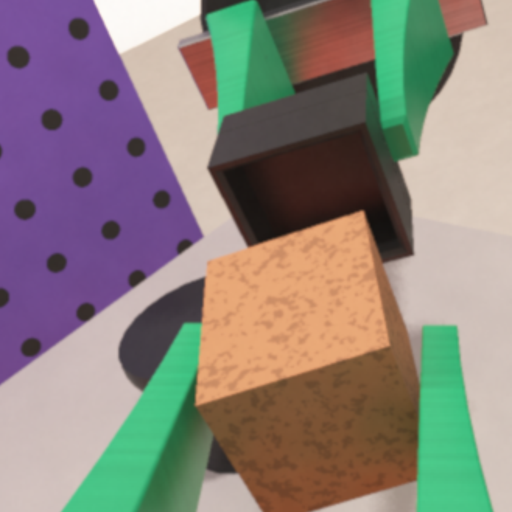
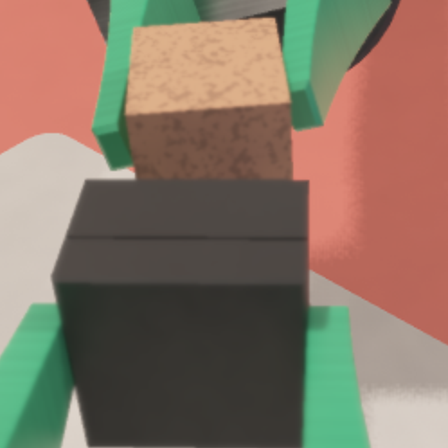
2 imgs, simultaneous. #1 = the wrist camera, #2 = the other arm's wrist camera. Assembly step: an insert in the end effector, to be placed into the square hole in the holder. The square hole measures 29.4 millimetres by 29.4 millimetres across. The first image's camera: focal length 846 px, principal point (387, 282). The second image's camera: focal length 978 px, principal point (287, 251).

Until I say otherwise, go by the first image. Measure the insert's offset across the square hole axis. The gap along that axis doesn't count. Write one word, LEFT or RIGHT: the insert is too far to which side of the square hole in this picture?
RIGHT
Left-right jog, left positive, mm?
1 mm
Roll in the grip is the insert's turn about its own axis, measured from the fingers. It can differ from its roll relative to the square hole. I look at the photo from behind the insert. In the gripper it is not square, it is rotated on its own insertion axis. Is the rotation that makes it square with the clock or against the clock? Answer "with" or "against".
with
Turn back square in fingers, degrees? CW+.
+15°
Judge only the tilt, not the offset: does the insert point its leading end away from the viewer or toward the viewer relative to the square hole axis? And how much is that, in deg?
2 deg away
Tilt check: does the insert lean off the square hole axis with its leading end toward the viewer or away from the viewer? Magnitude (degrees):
2 deg away
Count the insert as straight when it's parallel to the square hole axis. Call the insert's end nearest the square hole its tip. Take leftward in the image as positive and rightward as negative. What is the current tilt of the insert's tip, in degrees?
7°
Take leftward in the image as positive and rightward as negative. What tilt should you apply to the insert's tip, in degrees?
-7°
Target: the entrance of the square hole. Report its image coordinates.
(314, 213)
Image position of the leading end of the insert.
(312, 297)
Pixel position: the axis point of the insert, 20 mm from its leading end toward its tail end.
(318, 369)
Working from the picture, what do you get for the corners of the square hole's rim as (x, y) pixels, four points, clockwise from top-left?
(221, 174), (358, 134), (401, 250), (276, 282)
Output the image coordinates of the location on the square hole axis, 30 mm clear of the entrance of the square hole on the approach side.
(304, 302)
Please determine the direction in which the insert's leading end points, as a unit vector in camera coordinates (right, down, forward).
[-0.13, -0.58, 0.80]
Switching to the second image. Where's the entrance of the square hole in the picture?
(204, 266)
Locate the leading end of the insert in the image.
(215, 177)
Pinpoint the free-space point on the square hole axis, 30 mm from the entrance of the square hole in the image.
(220, 165)
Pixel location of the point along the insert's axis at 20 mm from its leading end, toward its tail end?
(212, 124)
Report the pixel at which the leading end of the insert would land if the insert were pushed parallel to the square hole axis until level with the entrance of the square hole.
(199, 272)
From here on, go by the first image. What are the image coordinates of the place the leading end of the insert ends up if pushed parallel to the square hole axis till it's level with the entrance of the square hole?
(320, 216)
